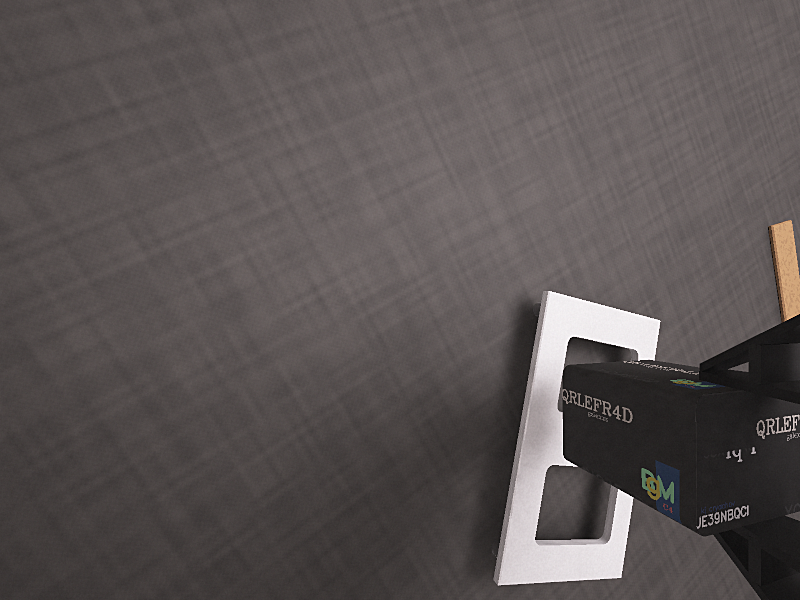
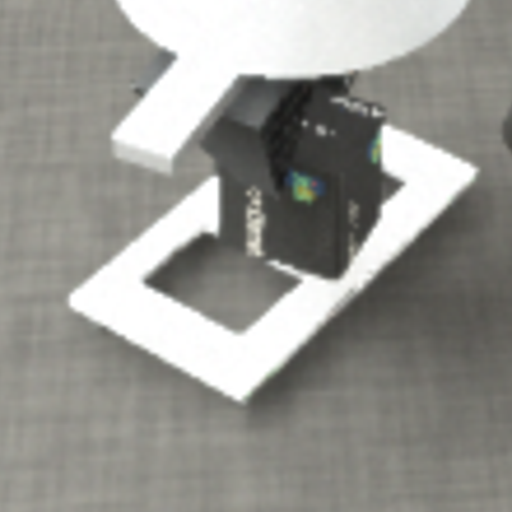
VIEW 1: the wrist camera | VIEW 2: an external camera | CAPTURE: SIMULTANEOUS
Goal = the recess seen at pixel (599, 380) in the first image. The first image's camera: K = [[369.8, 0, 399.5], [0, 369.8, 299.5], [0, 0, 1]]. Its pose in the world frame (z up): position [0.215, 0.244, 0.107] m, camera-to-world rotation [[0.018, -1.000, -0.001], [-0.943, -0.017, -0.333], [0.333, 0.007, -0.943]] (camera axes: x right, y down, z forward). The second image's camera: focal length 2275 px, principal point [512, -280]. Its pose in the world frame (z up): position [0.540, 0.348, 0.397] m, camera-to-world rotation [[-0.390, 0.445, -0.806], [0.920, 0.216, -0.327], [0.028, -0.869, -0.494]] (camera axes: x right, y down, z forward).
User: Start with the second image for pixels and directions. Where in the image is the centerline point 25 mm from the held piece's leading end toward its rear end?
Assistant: [300, 146]
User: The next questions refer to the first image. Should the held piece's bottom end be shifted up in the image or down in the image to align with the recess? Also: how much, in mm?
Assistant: up, 7.2 mm
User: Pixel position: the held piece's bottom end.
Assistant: [611, 408]
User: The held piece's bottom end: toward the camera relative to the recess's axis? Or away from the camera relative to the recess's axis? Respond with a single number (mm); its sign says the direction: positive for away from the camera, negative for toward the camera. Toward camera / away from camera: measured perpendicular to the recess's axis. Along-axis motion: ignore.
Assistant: -18.9
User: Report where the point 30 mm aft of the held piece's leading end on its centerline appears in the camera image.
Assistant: [741, 450]
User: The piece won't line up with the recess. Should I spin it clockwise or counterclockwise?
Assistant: Spin it 11.7° clockwise.
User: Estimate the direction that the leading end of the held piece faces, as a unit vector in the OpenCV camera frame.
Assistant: [-0.30, 0.01, 0.96]
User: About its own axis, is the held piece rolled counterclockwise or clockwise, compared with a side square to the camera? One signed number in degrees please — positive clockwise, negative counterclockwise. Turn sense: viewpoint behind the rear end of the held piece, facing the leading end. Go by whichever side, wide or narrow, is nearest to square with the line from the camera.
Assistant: -18.8
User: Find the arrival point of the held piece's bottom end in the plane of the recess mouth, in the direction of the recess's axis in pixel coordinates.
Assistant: [552, 389]
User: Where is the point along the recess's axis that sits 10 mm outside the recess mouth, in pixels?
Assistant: [626, 386]
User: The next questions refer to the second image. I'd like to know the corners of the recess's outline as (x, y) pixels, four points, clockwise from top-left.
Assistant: [133, 280], [204, 220], [310, 274], [241, 339]
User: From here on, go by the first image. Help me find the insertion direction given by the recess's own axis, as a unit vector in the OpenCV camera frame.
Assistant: [-0.33, -0.01, 0.94]
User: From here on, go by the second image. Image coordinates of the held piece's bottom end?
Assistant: [299, 227]
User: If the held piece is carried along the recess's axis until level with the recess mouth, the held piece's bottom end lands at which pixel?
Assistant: [301, 298]
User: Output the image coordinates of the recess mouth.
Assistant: [222, 277]
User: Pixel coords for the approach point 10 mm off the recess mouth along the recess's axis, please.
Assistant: [220, 246]
